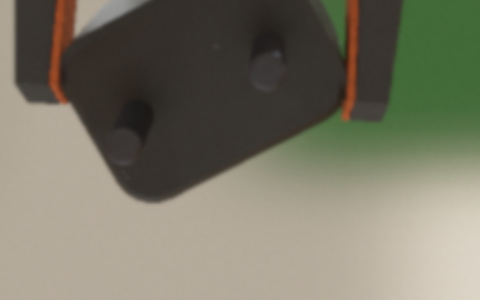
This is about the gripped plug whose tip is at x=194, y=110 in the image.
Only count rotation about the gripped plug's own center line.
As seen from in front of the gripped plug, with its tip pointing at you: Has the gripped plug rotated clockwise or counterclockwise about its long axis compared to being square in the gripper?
Counterclockwise
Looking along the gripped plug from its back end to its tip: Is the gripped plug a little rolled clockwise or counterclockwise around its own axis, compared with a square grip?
Clockwise
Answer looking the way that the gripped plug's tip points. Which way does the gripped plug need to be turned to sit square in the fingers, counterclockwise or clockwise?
Counterclockwise
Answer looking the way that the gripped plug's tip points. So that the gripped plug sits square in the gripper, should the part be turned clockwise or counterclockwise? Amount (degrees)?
31.0 degrees counterclockwise
